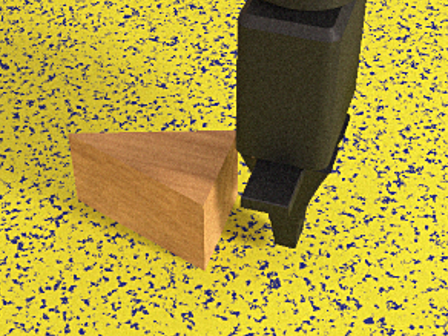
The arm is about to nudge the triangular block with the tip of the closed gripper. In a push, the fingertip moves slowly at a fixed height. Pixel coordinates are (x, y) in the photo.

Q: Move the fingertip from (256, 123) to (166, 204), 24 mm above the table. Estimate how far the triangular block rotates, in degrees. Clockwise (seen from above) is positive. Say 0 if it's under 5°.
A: 60
